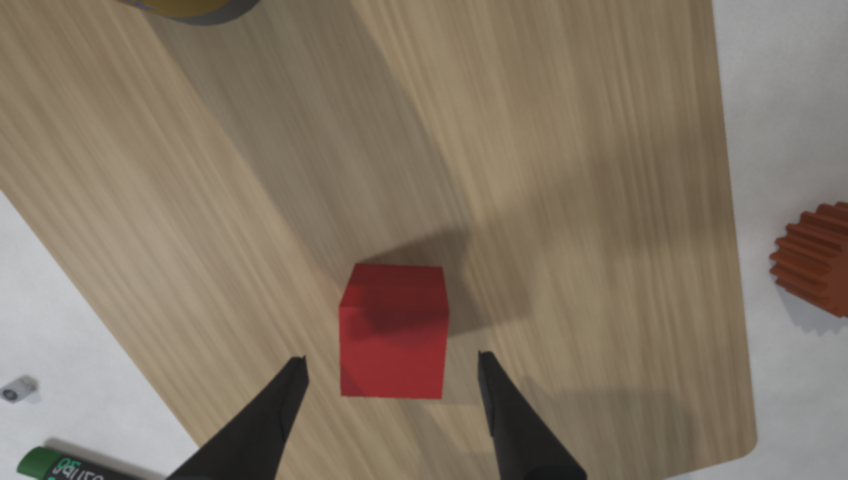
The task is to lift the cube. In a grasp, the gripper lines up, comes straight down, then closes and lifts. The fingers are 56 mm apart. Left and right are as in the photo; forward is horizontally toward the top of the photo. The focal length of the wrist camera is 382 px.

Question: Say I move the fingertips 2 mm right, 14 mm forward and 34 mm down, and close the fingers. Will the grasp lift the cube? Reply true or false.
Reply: true
